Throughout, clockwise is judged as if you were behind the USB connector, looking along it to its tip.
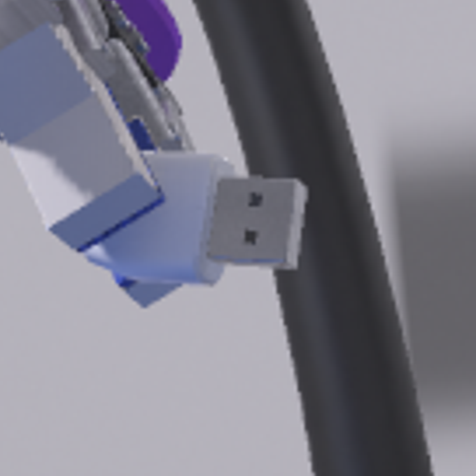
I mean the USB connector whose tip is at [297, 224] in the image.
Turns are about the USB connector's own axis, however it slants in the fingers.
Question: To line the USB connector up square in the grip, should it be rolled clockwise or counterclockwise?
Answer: Counterclockwise
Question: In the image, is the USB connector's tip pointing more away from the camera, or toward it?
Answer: Toward
